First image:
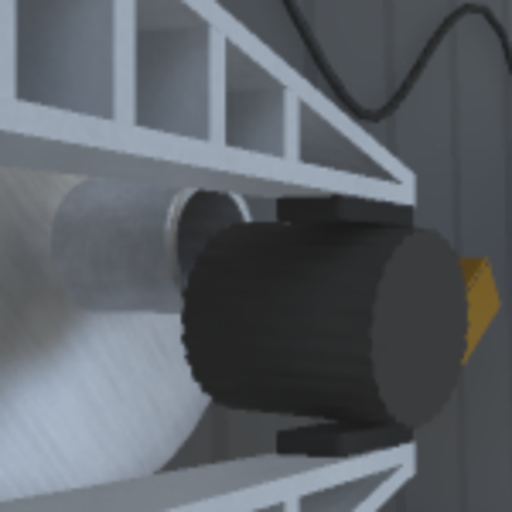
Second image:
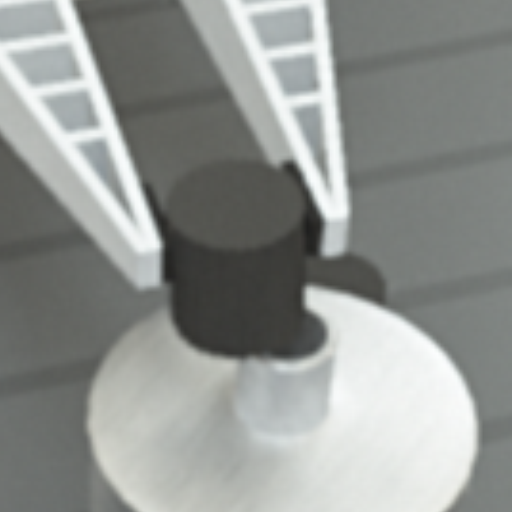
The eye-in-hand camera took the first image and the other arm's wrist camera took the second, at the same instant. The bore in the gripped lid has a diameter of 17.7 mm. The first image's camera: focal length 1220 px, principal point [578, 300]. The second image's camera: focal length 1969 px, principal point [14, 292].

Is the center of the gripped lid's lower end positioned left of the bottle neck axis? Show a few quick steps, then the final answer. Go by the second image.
Leading end at [237, 313], bottle neck at [287, 331]
Gap along the axis ≈ 5.1 mm
Pushed straight on, it lands at [236, 335]
Its miss has a component of 51.1 px left
Scale that way ≈ 6.17 px/mm
Offset = 51.1 / 6.17 = 8.3 mm
So: yes
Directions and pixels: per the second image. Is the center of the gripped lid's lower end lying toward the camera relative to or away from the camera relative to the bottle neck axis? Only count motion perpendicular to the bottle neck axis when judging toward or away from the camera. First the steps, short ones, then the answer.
The second image: leading end at [237, 313], bottle neck at [287, 331]
The first image: leading end at [243, 315], bottle neck at [214, 243]
Let g be the gap along the axis, d the offset away from the second image's camera, and s the offset to the right in the second image
s ≈ -8.3 mm
In the second image it looks 2.3 mm out along the axis: 0.72 g + 0.7 d + 0.01 s = 2.3
In the first image it looks 3.0 mm out along the axis: 0.8 g - 0.56 d + 0.24 s = 3.0
Solving: g = 5.0 mm, d = -1.8 mm
So: toward
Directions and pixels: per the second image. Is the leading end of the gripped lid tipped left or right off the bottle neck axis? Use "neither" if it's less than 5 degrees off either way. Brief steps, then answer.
Leading end at [237, 313]
20 mm back along its center line: [235, 219]
If it were straight, that would be at [243, 219]
The difference has a component of 7.5 px left
At about 6.5 px/mm, that's 7.5 / 6.5 = 1.2 mm
Its rear end leans asin(1.2 / 20) = 3° that way, so its leading end points right
So: neither
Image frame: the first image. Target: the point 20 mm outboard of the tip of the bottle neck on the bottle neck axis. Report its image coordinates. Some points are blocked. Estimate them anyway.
[362, 240]
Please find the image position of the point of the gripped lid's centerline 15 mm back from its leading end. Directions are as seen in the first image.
[356, 323]
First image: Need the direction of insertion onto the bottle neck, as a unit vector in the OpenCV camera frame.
[-0.94, 0.00, 0.35]
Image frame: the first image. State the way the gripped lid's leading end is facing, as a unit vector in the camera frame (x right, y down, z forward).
[-0.93, -0.06, 0.37]
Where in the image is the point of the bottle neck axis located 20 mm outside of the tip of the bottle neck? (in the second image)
[295, 240]
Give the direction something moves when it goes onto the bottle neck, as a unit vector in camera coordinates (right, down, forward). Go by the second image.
[0.03, 0.73, 0.69]
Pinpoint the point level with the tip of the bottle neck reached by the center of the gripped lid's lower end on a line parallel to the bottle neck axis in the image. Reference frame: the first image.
[207, 314]
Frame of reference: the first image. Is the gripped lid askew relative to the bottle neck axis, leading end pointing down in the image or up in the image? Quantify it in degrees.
up, 3 degrees
